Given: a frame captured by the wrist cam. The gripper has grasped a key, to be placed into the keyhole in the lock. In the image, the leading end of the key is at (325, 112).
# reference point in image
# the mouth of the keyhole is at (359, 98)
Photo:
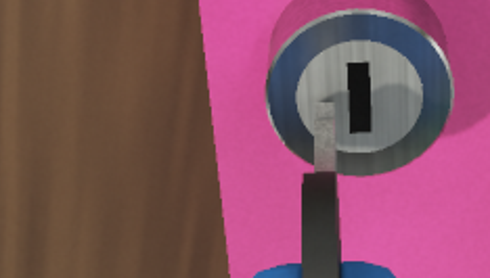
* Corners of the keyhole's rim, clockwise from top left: (346, 62), (369, 61), (372, 132), (350, 133)
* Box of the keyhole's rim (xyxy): [346, 61, 372, 133]
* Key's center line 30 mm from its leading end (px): (324, 259)
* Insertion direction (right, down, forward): [-0.02, -0.53, 0.85]
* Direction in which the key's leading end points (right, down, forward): [-0.02, -0.53, 0.85]

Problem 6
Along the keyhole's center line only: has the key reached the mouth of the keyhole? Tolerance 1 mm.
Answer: Yes
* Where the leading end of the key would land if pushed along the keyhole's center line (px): (325, 111)
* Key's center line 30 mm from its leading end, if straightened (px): (324, 259)

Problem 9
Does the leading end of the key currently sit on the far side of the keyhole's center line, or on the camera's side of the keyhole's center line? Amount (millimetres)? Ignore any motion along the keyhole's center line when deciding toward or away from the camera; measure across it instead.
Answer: Far side, 1.8 mm

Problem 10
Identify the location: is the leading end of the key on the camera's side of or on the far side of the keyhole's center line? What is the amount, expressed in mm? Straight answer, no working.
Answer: Far side, 1.8 mm

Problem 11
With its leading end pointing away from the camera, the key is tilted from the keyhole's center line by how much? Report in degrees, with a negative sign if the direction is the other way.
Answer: 0
